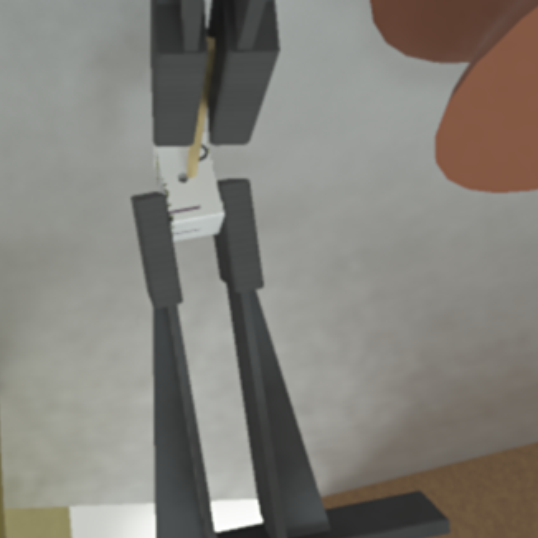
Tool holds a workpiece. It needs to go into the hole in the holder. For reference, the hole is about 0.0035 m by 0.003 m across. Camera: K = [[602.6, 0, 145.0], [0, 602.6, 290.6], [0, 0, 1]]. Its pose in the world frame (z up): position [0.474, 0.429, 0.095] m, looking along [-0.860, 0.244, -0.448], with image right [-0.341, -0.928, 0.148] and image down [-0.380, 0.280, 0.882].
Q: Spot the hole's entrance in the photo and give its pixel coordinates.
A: (183, 177)
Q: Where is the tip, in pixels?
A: (191, 173)
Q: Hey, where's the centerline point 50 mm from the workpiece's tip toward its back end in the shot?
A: (204, 68)
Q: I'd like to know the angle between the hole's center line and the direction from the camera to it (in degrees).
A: 24.8 degrees
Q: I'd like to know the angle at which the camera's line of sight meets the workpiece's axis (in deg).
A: 24.1 degrees
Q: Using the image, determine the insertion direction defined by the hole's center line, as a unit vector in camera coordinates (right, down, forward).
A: [0.01, 0.24, 0.97]
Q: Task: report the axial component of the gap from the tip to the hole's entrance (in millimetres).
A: 0.7 mm
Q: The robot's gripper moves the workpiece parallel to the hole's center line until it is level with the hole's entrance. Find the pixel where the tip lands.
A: (191, 174)
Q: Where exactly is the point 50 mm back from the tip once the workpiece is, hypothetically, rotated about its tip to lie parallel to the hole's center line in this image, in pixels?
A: (207, 64)
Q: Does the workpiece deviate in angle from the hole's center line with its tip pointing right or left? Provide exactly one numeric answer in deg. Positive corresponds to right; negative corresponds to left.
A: 0.5
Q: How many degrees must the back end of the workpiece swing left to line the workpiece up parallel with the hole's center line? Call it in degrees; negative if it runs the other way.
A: -0.5
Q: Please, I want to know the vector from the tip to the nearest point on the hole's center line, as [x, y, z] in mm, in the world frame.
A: [0.6, 2.2, 0.5]
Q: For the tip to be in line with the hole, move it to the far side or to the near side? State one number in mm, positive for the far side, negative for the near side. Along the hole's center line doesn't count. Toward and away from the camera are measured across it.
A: -1.2
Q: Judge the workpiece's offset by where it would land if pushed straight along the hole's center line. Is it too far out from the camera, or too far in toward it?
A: Too far out from the camera, 1.2 mm.
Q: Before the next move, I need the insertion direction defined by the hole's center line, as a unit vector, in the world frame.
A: [-0.93, 0.30, -0.22]
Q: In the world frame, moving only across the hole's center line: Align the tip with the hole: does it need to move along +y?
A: Yes
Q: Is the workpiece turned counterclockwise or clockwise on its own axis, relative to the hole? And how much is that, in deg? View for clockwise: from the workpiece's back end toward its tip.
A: Unclear from this view: probably between 27.0 degrees clockwise and 9.0 degrees counterclockwise. A closer look or another angle would help.
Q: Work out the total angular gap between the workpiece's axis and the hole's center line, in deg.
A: 1.3 degrees
